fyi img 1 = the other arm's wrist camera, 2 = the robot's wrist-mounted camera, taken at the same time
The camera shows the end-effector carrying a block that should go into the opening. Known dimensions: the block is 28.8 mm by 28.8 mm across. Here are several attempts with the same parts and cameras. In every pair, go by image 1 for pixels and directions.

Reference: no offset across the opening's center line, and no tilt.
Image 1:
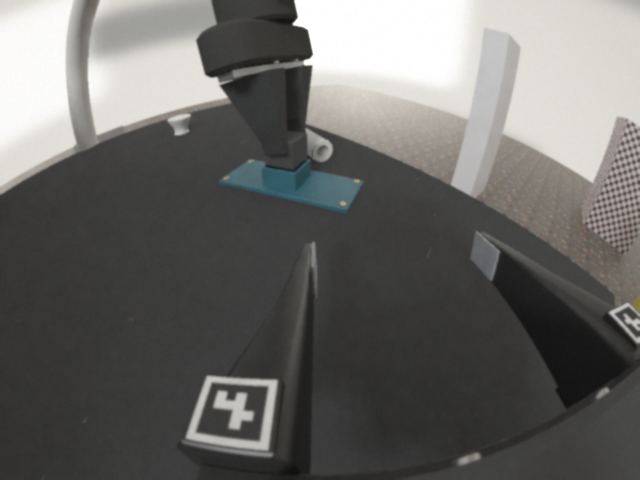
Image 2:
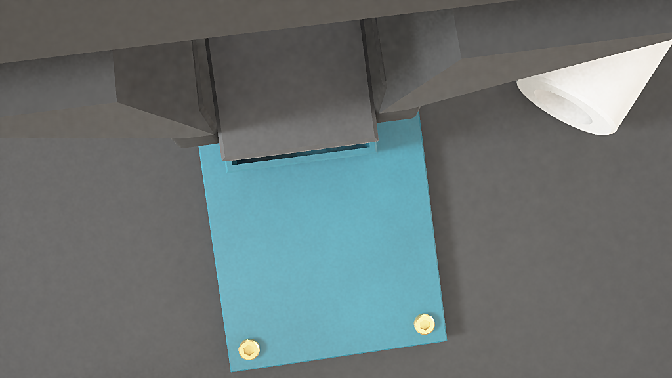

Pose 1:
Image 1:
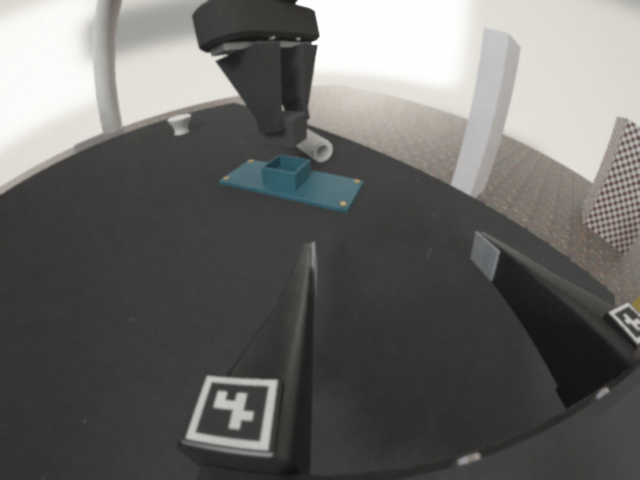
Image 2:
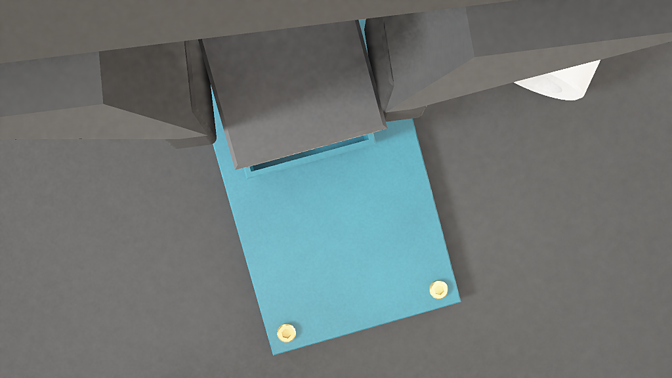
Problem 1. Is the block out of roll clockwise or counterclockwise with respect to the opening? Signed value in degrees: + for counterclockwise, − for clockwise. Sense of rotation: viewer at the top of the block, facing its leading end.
0

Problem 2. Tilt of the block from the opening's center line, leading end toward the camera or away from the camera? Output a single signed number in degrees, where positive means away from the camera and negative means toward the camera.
0

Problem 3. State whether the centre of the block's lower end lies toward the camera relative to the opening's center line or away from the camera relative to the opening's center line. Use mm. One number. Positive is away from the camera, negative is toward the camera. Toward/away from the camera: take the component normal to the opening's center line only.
0

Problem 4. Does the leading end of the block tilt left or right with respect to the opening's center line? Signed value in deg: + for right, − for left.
0
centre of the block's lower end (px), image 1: [285, 141]
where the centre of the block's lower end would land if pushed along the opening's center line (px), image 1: [286, 163]
